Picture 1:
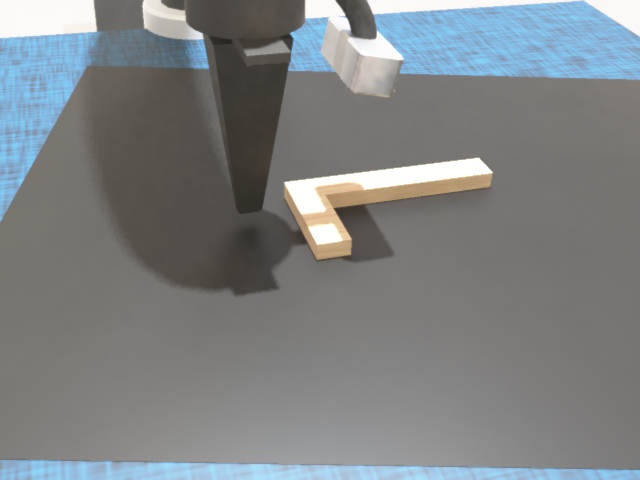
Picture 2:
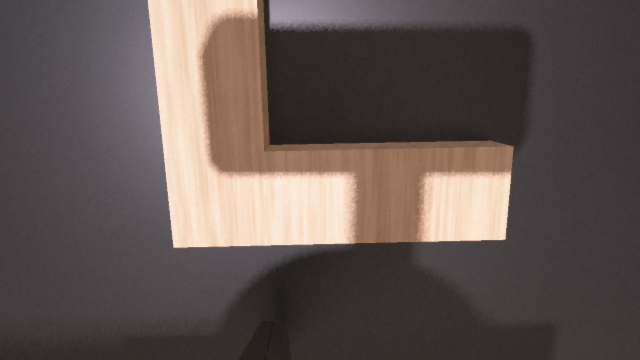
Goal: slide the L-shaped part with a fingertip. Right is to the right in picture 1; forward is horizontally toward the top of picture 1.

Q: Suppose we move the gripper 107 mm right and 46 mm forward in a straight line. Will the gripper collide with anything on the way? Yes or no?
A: Yes
